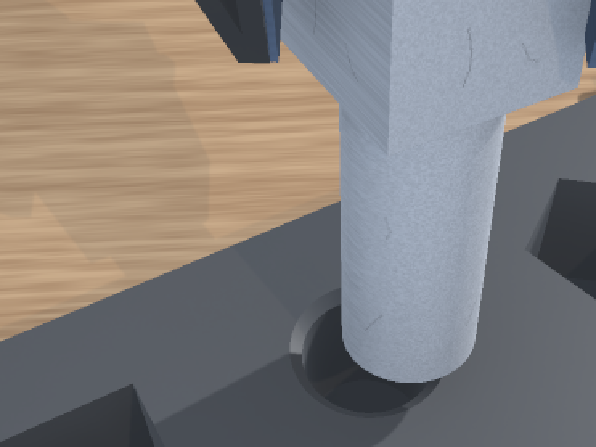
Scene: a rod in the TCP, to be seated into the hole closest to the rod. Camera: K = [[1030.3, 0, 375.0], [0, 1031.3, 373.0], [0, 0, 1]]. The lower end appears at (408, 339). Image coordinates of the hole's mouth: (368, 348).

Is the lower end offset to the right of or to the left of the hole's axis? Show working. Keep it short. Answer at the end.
Lower end at (408, 339), hole at (368, 348)
Gap along the axis ≈ 4.1 mm
Pushed straight in, it lands at (406, 352)
Its miss has a component of 38.0 px to the right
Scale that way ≈ 5.85 px/mm
Offset = 38.0 / 5.85 = 6.5 mm
=> Right

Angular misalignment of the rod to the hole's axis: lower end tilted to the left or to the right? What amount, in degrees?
1° right

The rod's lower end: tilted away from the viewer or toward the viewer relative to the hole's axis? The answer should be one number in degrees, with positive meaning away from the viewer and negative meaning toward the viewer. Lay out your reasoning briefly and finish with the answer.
If it were straight, the rod would be seen about 33° from end-on
It's seen about 42° from end-on
Its upper end leans 42 - 33 = 9° away from the viewer, so its lower end points toward the viewer
=> -9
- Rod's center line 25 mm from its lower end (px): (415, 227)
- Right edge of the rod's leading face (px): (462, 342)
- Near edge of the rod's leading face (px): (405, 380)
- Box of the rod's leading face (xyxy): [354, 300, 462, 380]
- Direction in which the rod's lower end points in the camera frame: [-0.02, 0.64, 0.77]
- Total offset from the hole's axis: 6.5 mm
